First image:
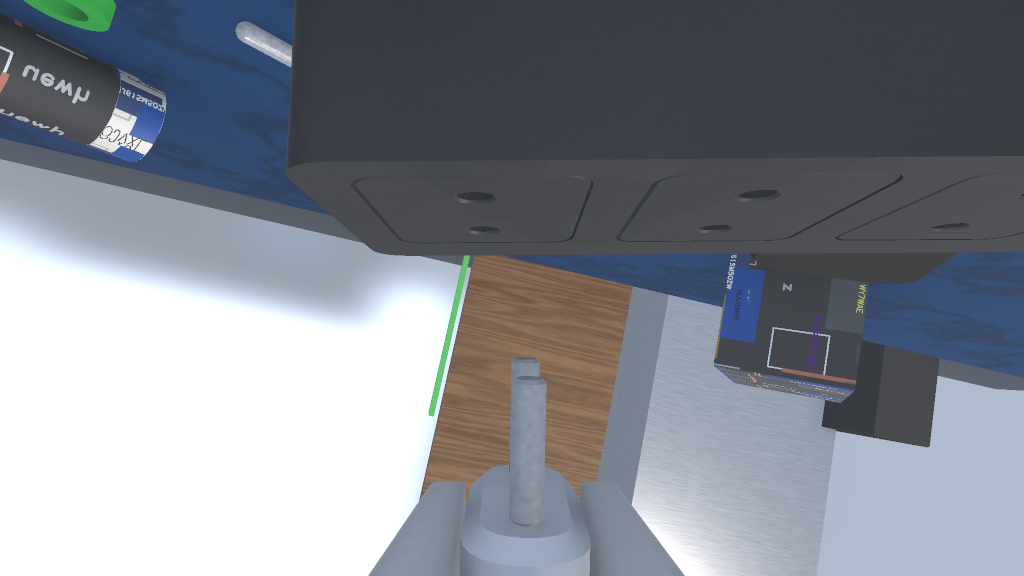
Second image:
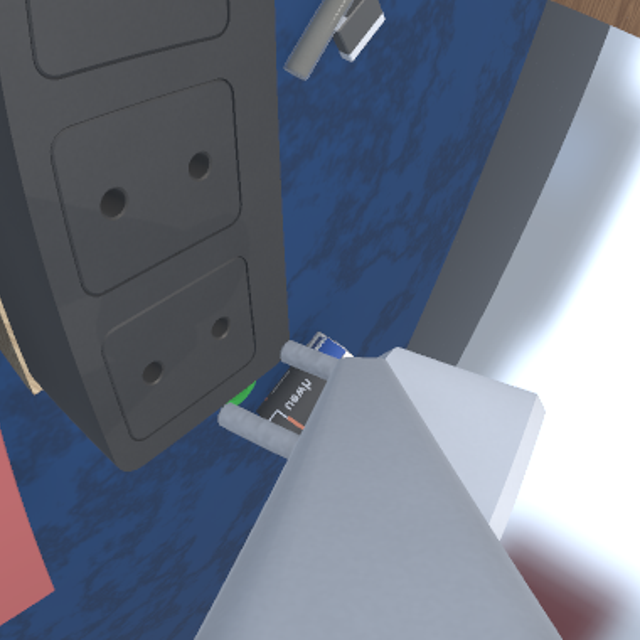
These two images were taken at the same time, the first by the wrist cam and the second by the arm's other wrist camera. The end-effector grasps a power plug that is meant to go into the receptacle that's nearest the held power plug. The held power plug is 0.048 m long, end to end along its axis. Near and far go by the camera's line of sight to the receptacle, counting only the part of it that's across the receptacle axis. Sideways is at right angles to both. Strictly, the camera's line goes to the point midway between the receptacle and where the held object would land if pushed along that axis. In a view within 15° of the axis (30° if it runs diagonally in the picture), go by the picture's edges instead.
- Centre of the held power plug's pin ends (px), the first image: [527, 367]
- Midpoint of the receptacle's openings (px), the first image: [479, 216]
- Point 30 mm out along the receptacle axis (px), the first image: [478, 420]
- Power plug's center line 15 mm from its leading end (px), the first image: [524, 472]
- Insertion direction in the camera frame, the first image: [0.00, -0.99, 0.15]
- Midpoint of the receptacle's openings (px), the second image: [188, 350]
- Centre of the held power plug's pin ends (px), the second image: [255, 380]
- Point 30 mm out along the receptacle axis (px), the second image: [296, 419]
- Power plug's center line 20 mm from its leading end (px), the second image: [356, 423]
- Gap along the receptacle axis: 22.5 mm
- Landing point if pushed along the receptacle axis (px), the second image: [176, 328]
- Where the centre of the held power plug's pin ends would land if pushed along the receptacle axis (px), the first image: [526, 212]
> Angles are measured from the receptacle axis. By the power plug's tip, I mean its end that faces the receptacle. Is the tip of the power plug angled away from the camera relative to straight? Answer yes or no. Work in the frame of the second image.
no
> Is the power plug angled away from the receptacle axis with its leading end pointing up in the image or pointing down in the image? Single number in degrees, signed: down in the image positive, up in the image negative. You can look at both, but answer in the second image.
7
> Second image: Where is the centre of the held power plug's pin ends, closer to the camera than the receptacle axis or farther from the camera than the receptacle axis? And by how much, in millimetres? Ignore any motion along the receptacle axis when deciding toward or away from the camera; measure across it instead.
6.8 mm closer
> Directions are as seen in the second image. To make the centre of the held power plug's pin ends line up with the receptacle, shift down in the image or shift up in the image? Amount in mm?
2.3 mm down
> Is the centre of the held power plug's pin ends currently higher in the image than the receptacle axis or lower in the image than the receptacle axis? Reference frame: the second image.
Higher
